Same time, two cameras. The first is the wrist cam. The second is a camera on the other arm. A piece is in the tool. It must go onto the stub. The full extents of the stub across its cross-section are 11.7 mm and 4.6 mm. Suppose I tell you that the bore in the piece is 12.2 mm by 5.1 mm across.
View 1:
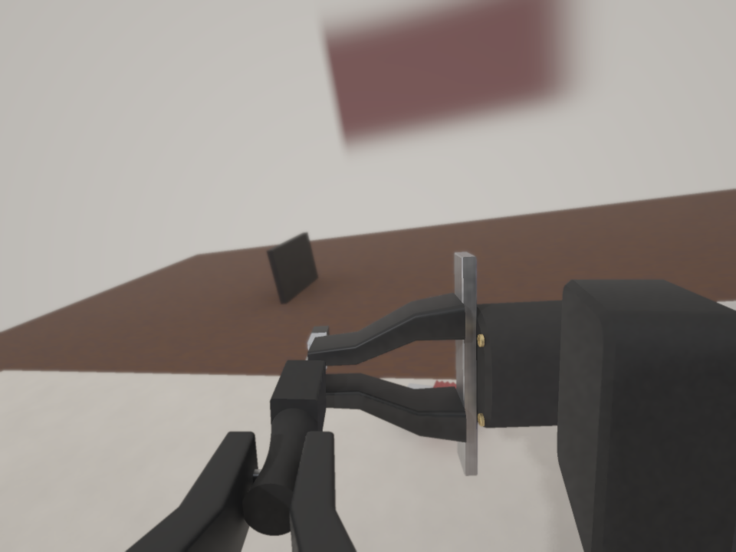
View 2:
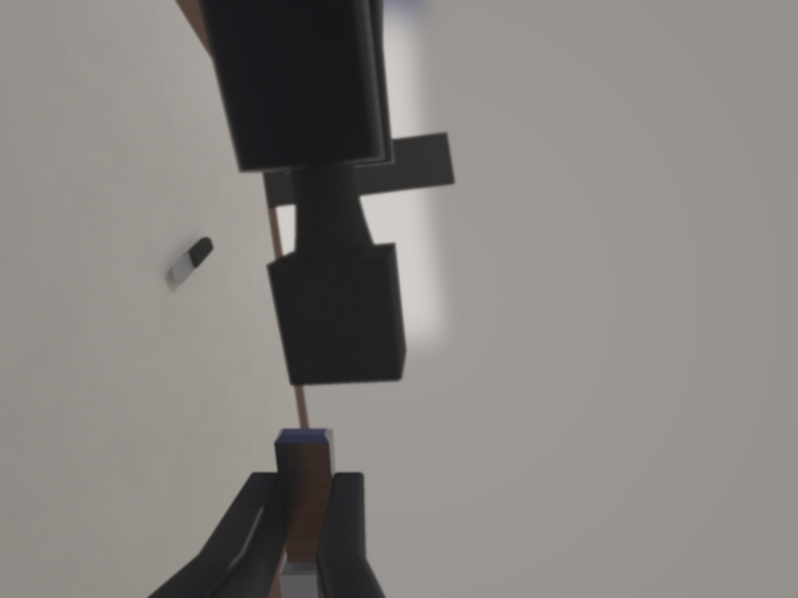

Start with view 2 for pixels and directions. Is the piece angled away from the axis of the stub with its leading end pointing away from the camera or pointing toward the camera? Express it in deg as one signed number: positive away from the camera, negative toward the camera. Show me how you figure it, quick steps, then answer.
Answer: If it were straight, the piece would be seen about 63° from end-on
It's seen about 64° from end-on
Its rear end leans 64 - 63 = 1° away from the camera, so its leading end points toward the camera
=> -1

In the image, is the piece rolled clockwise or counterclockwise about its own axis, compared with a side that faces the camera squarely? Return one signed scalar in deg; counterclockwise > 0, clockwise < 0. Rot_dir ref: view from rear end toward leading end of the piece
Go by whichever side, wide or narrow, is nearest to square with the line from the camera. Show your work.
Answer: Across its leading end, its midline runs from (300, 369) to (405, 364)
Square to the camera, that would run from (297, 376) to (404, 358)
So it's rolled about 15° clockwise
=> -15

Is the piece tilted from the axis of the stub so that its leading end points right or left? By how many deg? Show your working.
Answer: Leading end at (351, 367)
30 mm back along its center line: (328, 207)
If it were straight, that would be at (345, 206)
The difference has a component of 16.8 px left
At about 6.01 px/mm, that's 16.8 / 6.01 = 2.8 mm
Its rear end leans asin(2.8 / 30) = 5° that way, so its leading end points right
=> right, 5 degrees

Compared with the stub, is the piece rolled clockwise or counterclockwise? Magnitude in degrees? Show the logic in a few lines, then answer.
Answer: Across its leading end, its midline runs from (300, 369) to (405, 364)
Matched to the stub, that would run from (299, 372) to (405, 362)
So it's rolled about 5° clockwise
=> clockwise, 5 degrees

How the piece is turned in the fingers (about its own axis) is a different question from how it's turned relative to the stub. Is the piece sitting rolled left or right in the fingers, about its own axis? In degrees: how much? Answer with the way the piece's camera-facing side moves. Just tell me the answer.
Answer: left, 1 degree

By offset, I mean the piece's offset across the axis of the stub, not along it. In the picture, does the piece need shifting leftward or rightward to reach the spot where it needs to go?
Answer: It needs shifting leftward.

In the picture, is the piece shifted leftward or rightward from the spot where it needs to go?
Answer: It's shifted rightward.

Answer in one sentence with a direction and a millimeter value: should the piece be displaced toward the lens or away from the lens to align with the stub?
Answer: It should be displaced 6.5 mm away from the lens.

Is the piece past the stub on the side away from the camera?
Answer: No
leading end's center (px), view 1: (306, 386)
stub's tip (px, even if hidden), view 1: (305, 392)
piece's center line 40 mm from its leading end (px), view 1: (280, 480)
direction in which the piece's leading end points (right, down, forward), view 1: [0.00, -0.27, 0.96]
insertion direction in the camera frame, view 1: [-0.01, -0.18, 0.98]
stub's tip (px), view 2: (303, 431)
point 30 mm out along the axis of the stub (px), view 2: (292, 297)
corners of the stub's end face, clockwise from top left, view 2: (283, 428), (326, 428), (324, 434), (280, 434)
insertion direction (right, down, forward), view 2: [0.00, 0.95, 0.30]
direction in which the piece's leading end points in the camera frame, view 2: [0.10, 0.95, 0.29]
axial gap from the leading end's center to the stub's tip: 17.5 mm
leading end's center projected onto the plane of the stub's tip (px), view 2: (354, 444)
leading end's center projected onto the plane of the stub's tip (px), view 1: (313, 365)
